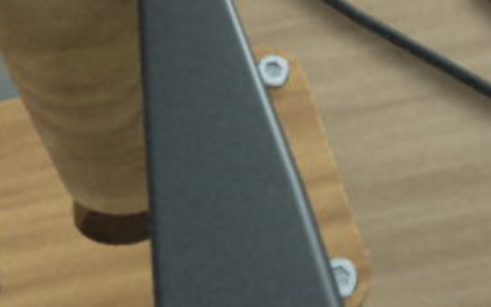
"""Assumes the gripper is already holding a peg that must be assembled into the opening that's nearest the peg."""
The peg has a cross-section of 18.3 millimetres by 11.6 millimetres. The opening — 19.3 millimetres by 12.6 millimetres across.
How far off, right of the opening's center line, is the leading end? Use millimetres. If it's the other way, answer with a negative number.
1
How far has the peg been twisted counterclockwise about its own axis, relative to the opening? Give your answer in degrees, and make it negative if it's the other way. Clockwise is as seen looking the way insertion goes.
-10
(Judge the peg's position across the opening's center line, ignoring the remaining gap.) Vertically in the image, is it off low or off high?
Low
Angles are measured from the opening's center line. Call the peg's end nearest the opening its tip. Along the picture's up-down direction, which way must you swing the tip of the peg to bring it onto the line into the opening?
Upward
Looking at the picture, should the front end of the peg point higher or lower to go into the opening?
higher
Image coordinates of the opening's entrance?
(126, 204)
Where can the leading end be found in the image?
(123, 174)
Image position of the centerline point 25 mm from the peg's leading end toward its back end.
(102, 113)
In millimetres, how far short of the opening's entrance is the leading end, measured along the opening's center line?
Unclear from nearly end-on: about 15 to 36 mm. A side view would help.
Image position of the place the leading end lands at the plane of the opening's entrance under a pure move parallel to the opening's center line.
(132, 218)
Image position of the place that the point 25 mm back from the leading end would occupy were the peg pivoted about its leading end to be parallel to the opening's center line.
(111, 118)
